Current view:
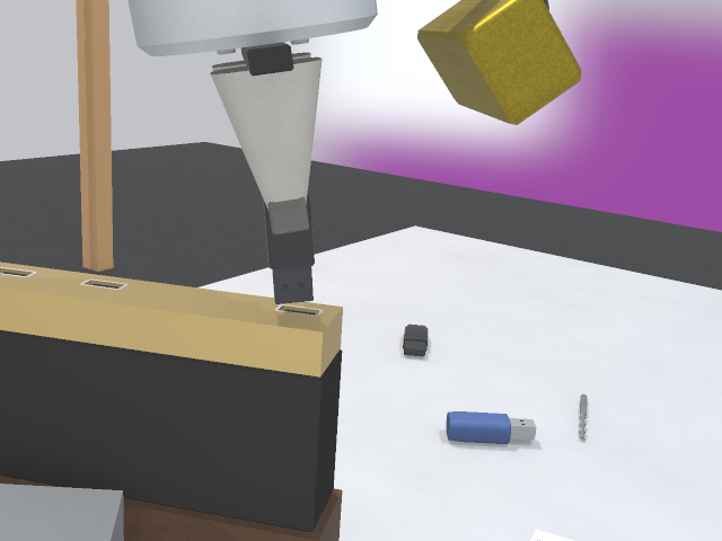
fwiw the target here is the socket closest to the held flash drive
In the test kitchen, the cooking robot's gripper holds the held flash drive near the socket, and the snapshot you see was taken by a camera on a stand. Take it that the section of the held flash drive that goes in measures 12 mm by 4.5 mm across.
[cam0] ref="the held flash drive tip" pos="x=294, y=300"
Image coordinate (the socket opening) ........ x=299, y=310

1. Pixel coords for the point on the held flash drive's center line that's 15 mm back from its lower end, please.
x=290, y=255
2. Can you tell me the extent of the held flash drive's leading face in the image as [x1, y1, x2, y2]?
[274, 295, 313, 304]
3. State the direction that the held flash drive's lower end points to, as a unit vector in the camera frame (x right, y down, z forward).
[0.04, 0.94, 0.34]
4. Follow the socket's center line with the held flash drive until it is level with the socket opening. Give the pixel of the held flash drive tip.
x=293, y=314
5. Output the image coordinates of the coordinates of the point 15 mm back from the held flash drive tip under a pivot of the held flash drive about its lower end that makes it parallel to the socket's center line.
x=296, y=254
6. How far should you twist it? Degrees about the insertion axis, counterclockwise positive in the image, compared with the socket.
-21
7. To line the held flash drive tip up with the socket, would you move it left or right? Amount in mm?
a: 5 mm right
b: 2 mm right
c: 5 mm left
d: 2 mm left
b
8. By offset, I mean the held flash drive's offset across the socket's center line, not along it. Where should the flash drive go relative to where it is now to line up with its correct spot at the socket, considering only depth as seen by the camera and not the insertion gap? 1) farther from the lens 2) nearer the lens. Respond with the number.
1
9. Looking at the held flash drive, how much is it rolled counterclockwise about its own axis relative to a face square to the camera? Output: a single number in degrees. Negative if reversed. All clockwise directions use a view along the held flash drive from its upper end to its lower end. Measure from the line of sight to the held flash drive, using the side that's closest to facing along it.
3
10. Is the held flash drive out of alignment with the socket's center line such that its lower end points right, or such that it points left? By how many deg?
6 degrees right
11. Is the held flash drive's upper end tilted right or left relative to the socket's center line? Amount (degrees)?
6 degrees left
